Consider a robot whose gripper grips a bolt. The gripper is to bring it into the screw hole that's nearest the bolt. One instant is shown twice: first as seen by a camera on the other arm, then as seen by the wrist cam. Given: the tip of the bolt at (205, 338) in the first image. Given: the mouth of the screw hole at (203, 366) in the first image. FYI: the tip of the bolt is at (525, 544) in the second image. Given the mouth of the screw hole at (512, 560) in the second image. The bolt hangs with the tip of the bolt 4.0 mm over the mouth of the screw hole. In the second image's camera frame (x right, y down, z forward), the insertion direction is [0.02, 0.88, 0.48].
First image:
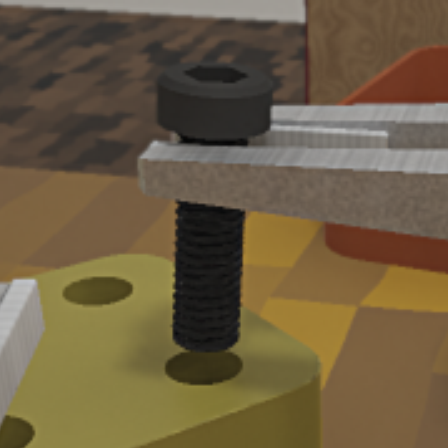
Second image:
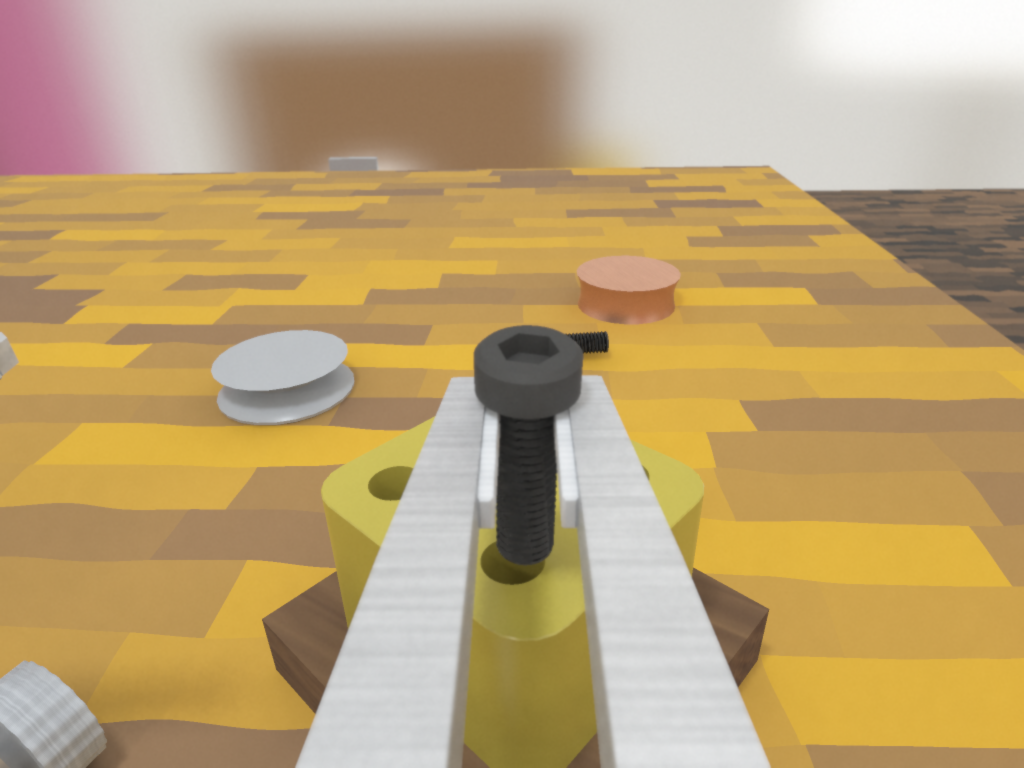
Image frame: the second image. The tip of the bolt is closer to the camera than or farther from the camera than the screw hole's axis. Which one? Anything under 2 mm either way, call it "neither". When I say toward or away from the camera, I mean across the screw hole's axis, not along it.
neither
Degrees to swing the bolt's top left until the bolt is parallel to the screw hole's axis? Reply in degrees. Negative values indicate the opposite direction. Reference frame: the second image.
+1
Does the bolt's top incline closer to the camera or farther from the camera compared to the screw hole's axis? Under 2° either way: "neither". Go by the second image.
closer
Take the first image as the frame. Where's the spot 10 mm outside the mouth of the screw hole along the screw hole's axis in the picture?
(201, 313)
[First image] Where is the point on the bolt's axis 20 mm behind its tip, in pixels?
(209, 231)
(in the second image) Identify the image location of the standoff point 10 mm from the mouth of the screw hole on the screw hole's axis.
(511, 523)
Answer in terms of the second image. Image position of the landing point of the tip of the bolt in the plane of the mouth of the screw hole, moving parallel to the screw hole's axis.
(525, 559)
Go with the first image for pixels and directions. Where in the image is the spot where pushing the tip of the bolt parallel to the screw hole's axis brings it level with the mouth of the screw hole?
(206, 359)
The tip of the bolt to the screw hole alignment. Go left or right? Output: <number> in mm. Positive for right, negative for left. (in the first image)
-0.5
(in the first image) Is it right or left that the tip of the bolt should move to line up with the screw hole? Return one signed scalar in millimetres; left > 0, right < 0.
+0.5
